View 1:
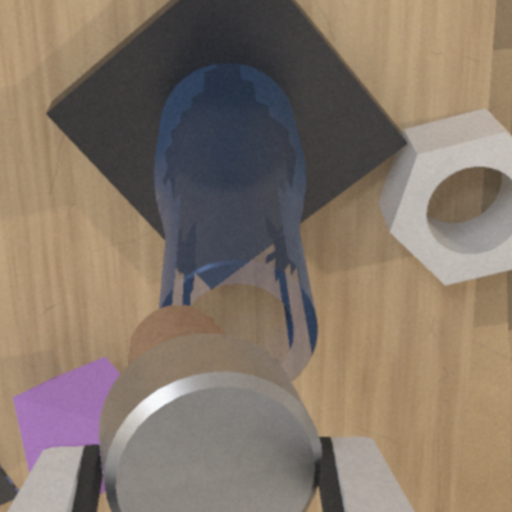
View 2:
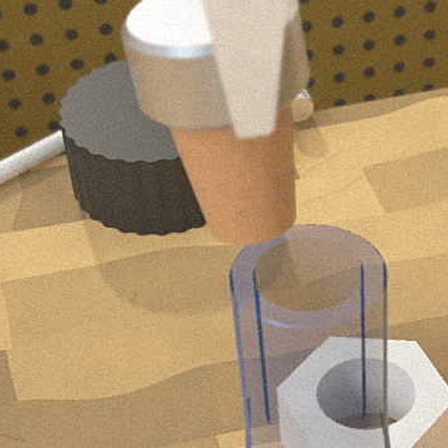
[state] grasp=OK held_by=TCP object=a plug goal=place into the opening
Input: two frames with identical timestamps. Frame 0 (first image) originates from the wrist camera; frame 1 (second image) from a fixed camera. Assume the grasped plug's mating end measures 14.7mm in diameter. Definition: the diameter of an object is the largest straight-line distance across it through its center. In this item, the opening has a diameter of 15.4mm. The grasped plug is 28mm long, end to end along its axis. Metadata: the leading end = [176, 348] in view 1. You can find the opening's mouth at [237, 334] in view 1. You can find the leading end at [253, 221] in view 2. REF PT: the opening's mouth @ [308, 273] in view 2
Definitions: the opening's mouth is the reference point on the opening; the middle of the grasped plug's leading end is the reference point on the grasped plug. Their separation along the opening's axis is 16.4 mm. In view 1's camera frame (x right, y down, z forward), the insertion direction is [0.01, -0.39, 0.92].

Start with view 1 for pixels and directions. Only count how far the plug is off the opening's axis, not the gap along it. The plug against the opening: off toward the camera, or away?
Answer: toward the camera
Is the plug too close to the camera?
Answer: Yes.
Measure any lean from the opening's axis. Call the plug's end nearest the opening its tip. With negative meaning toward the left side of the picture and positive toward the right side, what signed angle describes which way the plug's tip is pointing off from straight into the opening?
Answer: -9°
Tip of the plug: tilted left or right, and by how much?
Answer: Left by 9°
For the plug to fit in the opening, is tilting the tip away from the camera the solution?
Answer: No
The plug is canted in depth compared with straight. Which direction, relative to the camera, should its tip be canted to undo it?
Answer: Toward the camera
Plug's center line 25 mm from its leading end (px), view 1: [210, 459]
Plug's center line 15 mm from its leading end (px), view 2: [230, 114]
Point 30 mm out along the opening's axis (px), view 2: [298, 90]
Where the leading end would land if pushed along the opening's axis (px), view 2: [261, 316]
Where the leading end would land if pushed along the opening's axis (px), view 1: [180, 285]
